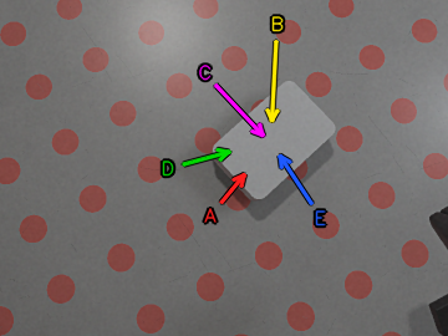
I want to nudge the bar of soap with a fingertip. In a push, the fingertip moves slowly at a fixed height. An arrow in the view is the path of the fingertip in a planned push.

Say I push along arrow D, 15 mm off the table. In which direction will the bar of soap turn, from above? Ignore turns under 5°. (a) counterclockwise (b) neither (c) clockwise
b

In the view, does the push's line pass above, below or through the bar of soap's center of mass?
Through it

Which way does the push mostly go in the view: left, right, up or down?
right
